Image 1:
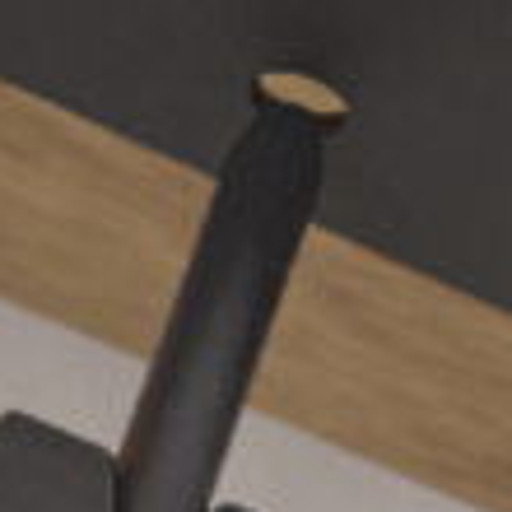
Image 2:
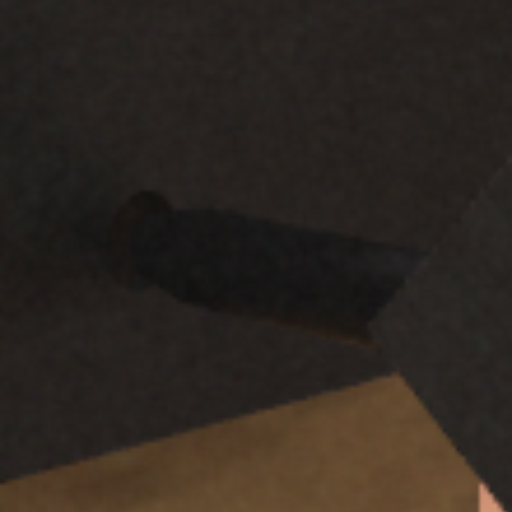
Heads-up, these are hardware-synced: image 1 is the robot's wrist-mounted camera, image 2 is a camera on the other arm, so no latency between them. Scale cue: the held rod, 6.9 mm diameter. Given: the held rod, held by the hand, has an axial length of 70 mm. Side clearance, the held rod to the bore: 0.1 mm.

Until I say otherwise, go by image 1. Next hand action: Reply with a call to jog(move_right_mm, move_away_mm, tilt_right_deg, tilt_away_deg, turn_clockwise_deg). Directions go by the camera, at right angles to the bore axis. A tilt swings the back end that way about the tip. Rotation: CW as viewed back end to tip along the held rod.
jog(0.0, -0.1, 0, 0, 0)
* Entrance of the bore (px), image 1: (298, 105)
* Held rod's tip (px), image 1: (292, 119)
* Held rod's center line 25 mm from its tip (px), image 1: (178, 439)
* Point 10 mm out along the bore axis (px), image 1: (254, 227)
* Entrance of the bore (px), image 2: (141, 241)
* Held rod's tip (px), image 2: (154, 245)
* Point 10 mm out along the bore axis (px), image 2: (249, 265)
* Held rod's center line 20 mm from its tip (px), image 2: (379, 296)
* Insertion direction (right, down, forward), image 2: [-0.62, -0.16, 0.77]
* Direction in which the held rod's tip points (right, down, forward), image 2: [-0.62, -0.16, 0.77]
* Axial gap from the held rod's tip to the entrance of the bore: 1.2 mm
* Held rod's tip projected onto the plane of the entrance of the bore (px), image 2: (141, 243)
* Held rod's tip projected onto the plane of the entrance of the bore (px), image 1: (297, 105)
